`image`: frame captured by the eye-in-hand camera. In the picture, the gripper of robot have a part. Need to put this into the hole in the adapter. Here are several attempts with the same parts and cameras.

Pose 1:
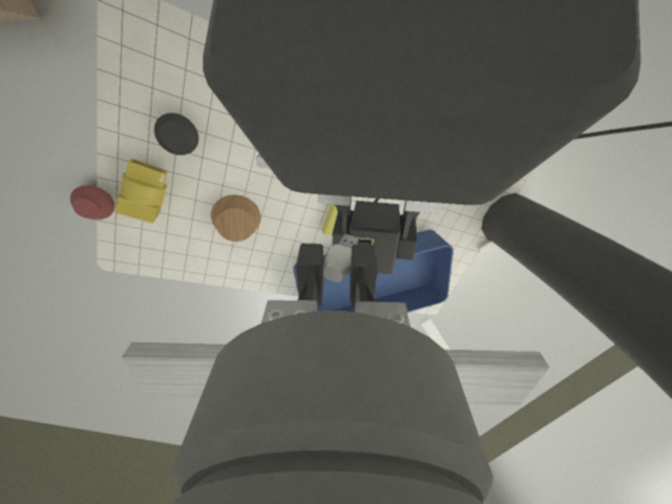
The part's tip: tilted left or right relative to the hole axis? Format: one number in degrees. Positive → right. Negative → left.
10

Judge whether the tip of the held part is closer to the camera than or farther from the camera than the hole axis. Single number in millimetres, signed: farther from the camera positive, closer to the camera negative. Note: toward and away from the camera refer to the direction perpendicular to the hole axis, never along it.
-5.6

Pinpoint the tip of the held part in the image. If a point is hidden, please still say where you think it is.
(350, 241)

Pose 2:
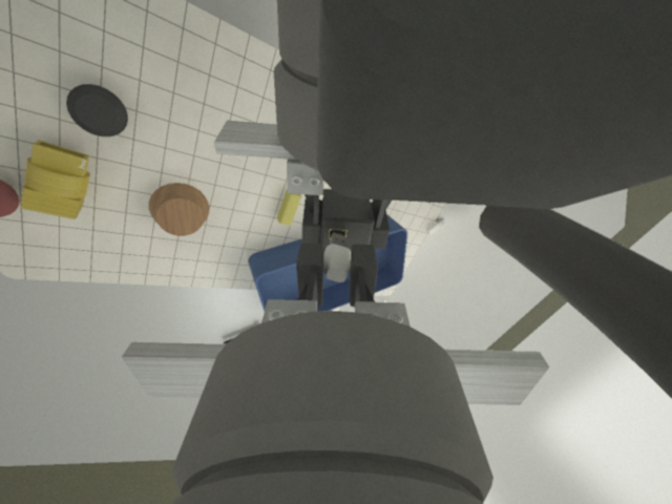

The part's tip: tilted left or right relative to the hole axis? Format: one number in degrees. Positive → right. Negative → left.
2

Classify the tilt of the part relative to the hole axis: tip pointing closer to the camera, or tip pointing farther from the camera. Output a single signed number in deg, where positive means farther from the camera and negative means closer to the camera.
3

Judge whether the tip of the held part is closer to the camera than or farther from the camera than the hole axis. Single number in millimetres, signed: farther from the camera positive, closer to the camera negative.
1.6

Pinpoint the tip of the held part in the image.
(337, 239)

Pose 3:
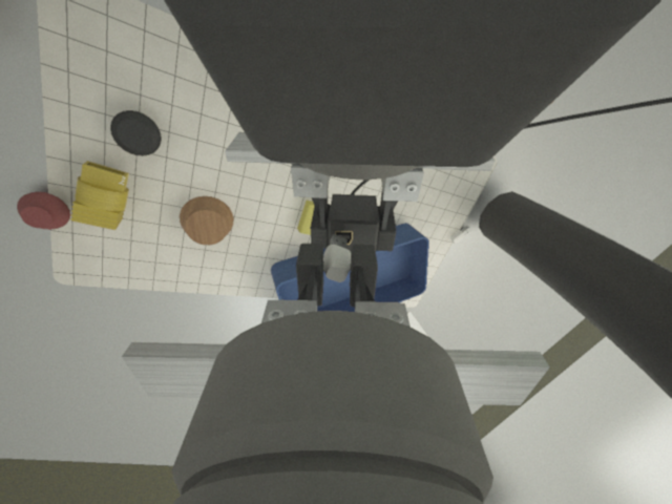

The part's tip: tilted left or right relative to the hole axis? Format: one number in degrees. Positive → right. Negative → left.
-2

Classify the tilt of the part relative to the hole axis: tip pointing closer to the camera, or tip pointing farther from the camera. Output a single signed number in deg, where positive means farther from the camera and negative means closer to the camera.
3

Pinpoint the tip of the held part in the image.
(337, 241)

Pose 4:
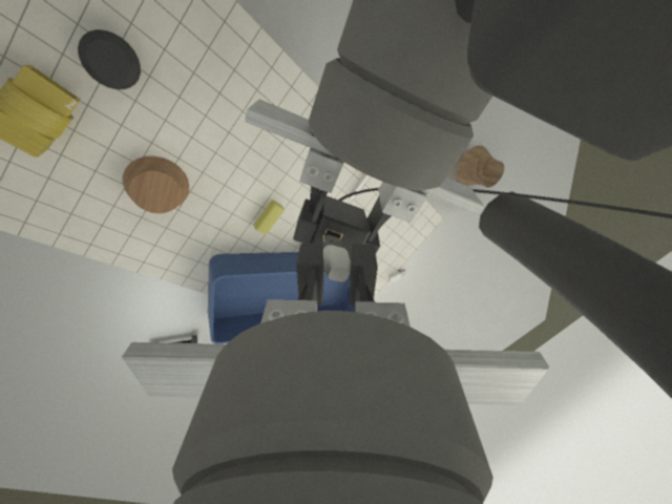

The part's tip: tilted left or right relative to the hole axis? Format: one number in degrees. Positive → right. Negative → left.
-7

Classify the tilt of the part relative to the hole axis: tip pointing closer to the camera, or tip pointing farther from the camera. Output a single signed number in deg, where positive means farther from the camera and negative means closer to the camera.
-3

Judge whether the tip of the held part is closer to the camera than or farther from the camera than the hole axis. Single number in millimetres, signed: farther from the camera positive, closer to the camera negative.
1.1

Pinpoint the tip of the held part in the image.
(330, 242)

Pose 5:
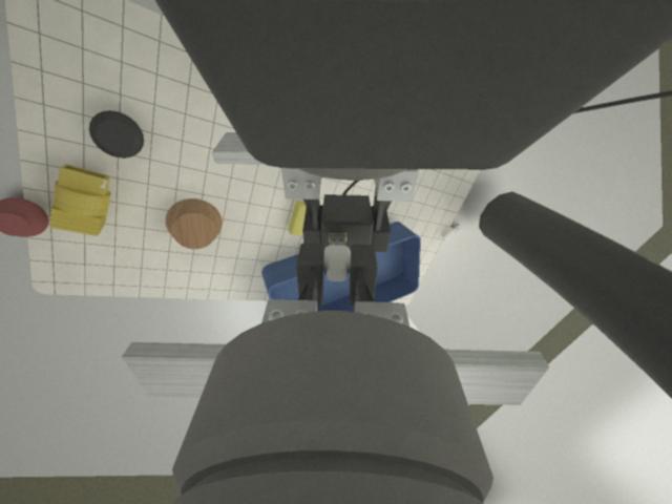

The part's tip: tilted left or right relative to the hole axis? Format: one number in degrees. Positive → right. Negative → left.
0

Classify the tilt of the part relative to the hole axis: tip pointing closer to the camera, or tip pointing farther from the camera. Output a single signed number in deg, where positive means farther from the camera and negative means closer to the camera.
0

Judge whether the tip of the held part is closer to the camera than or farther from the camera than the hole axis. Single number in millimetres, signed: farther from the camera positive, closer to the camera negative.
0.0

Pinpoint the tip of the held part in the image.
(337, 239)

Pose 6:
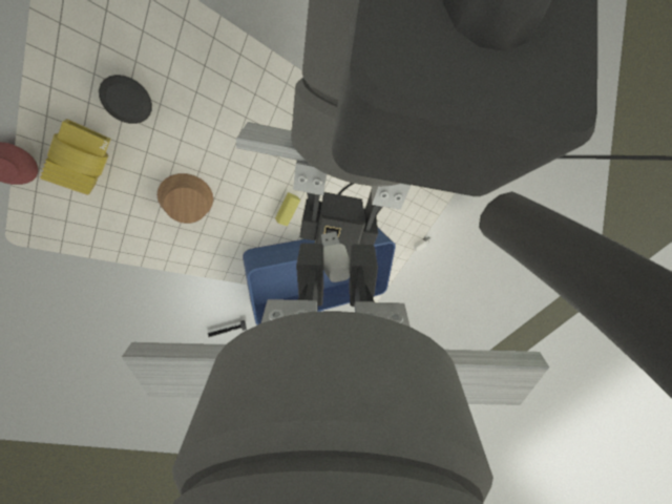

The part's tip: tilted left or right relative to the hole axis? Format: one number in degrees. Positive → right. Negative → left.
-12

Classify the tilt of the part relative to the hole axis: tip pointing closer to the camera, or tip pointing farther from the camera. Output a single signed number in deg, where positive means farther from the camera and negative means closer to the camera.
-2

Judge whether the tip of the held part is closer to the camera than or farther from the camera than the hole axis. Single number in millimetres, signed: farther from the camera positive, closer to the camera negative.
-9.5

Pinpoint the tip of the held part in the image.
(329, 238)

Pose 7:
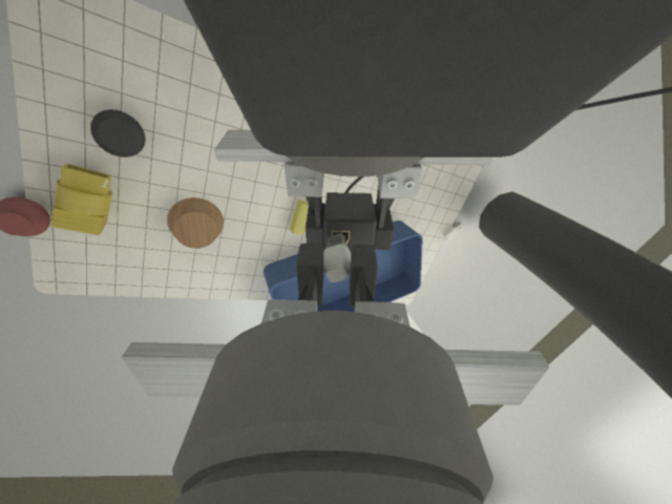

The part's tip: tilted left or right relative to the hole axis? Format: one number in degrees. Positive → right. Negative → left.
0

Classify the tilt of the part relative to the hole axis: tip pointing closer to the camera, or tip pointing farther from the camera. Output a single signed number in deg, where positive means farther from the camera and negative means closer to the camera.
0

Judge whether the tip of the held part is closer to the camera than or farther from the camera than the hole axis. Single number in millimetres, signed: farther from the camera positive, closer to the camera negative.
1.4

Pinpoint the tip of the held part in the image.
(337, 239)

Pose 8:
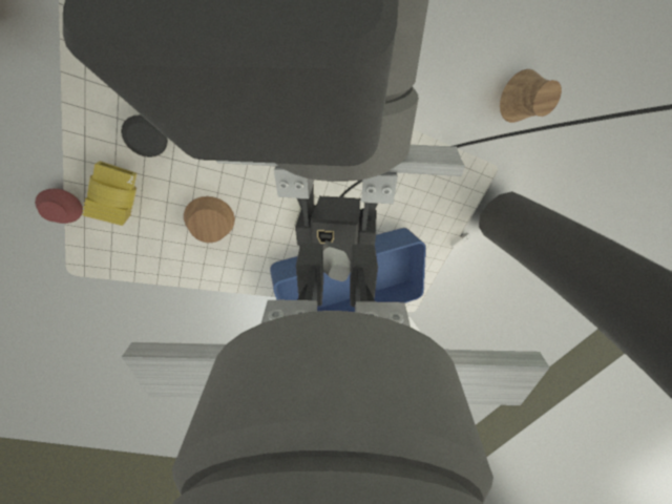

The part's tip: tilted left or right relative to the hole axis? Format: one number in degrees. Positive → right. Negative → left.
-13

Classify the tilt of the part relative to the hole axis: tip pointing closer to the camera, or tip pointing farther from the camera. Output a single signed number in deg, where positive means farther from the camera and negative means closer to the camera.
15

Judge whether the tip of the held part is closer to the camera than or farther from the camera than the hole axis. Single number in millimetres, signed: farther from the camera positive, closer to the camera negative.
-1.7

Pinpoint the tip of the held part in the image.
(329, 248)
